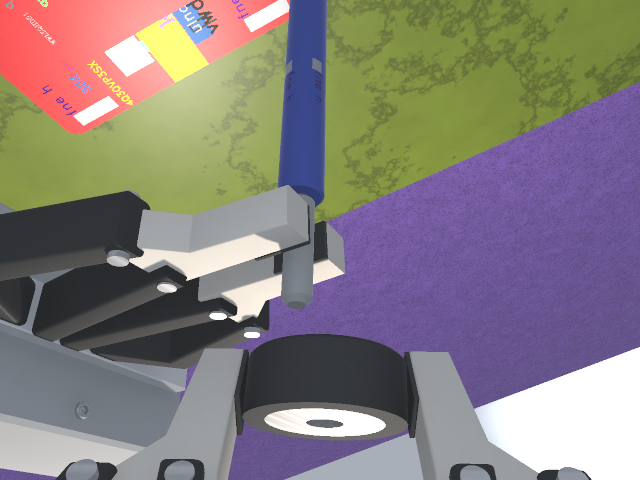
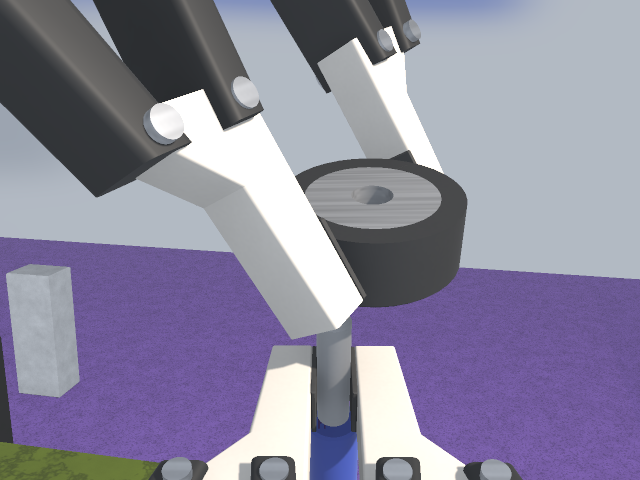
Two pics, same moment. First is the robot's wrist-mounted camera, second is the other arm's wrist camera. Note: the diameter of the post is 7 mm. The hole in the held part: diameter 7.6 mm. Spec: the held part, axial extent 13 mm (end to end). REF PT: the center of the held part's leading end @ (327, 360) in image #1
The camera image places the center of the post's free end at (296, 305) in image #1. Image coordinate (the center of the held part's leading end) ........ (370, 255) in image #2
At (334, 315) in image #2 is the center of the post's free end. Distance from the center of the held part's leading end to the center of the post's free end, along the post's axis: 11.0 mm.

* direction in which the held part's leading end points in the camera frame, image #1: [0.05, -0.86, 0.51]
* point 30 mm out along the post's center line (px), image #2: (335, 171)
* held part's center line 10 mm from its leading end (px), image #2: (371, 209)
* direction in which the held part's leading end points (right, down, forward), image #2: [0.02, 0.85, 0.52]
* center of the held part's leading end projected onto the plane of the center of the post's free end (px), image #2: (368, 303)
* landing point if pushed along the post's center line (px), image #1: (327, 312)

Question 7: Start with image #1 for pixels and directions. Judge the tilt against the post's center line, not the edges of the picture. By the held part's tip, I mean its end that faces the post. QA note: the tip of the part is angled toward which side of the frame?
Right

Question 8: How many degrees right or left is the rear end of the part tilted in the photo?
2.0° left.

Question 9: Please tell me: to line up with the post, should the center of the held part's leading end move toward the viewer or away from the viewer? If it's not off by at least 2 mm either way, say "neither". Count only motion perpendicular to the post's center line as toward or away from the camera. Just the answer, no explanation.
toward

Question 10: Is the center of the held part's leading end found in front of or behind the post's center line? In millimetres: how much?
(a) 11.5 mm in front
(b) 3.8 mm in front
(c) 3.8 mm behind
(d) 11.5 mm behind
c

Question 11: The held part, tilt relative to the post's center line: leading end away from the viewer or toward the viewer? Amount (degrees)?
0.1° toward
